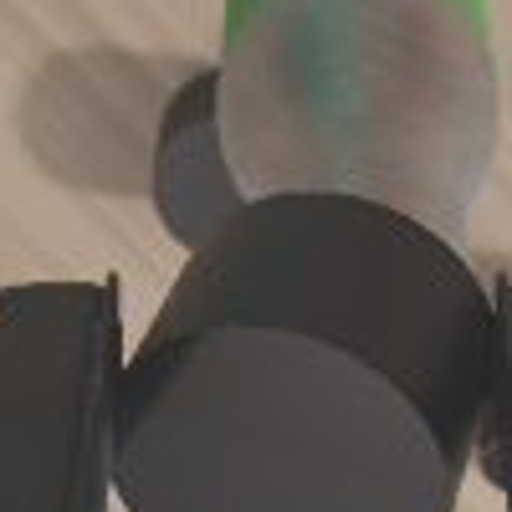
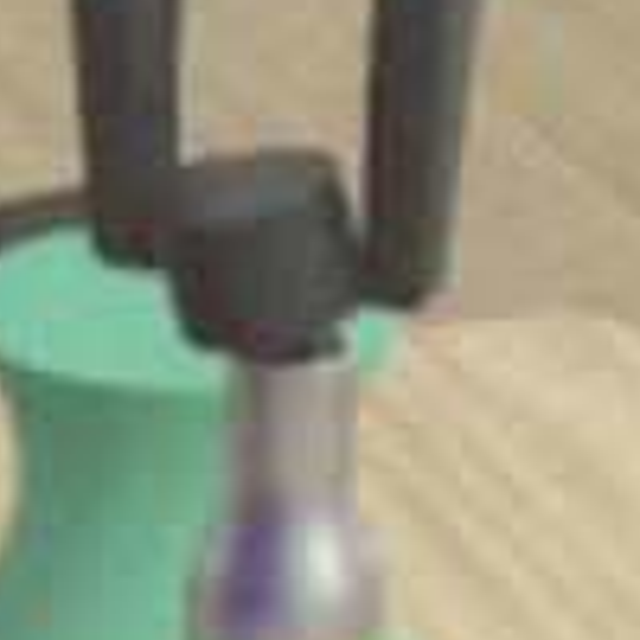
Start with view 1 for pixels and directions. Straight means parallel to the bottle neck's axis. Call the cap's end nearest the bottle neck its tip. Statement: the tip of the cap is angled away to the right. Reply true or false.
true
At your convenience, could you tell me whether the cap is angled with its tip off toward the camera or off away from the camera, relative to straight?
Toward
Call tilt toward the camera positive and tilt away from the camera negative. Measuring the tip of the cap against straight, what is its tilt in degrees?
+4.1°
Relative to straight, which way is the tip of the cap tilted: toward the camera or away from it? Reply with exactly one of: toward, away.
toward
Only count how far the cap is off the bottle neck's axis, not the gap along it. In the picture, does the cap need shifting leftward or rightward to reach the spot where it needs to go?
It needs shifting rightward.
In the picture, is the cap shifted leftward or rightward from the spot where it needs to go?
It's shifted leftward.
